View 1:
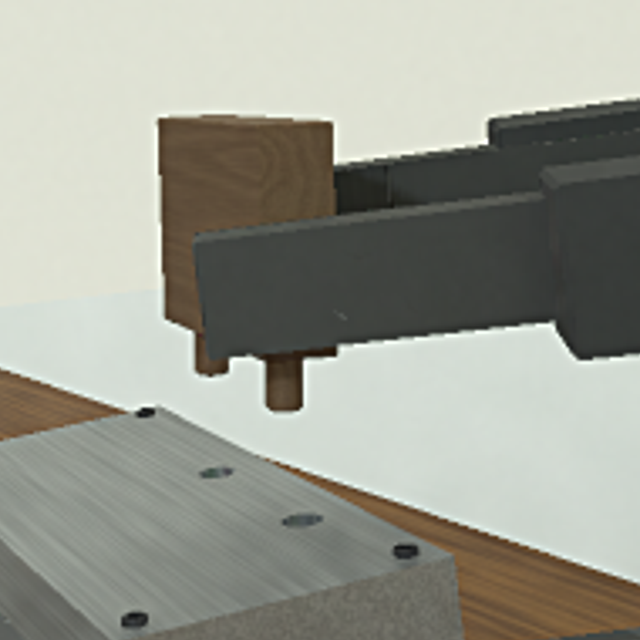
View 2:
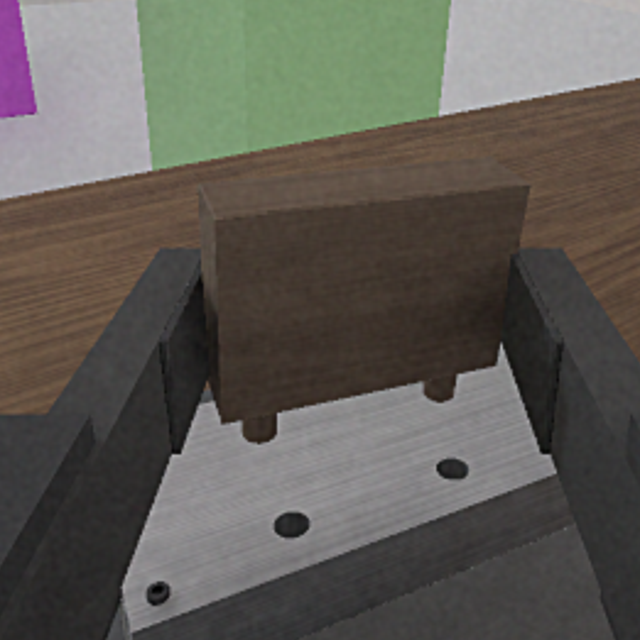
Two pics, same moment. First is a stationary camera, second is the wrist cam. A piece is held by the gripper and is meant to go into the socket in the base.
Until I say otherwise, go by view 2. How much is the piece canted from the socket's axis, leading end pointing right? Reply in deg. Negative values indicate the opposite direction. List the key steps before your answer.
Leading end at (353, 413)
30 mm back along its center line: (363, 281)
If it were straight, that would be at (352, 273)
The difference has a component of 10.5 px right
At about 5.64 px/mm, that's 10.5 / 5.64 = 1.9 mm
Its tail end leans asin(1.9 / 30) = 4° that way, so its leading end points left
=> -4

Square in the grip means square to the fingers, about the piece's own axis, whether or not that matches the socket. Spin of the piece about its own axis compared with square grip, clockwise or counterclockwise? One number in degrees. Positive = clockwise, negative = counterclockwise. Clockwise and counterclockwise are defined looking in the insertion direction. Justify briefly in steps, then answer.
Across its leading end, its midline runs from (243, 437) to (451, 391)
Square in the fingers, that would run from (241, 407) to (464, 418)
So it's rolled about 22° counterclockwise
=> -22

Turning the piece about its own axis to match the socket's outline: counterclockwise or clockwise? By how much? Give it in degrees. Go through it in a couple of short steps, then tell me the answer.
Across its leading end, its midline runs from (243, 437) to (451, 391)
Matched to the socket, that would run from (245, 442) to (448, 386)
So it's rolled about 4° clockwise
=> counterclockwise, 4°

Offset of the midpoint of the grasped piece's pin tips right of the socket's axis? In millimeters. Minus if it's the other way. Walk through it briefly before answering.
Leading end at (353, 413), socket at (376, 495)
Gap along the axis ≈ 21.1 mm
Pushed straight in, it lands at (353, 498)
Its miss has a component of 22.9 px left
Scale that way ≈ 4.84 px/mm
Offset = 22.9 / 4.84 = 4.7 mm
=> -4.7

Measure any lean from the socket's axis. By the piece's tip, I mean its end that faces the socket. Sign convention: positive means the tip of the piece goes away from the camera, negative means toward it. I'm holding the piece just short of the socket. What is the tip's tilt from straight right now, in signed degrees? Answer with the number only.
5
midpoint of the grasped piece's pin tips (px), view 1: (246, 390)
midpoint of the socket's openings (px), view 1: (257, 495)
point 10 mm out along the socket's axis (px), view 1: (250, 443)
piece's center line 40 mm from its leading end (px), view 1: (239, 169)
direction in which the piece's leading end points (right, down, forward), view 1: [0.04, 0.99, 0.10]
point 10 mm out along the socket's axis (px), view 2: (376, 456)
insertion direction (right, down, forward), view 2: [0.00, 0.93, 0.38]
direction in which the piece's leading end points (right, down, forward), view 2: [-0.06, 0.89, 0.46]
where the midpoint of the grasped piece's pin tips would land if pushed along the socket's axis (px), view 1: (260, 502)

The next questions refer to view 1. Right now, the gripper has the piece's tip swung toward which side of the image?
Left

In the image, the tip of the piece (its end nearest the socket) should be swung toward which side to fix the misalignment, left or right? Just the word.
right
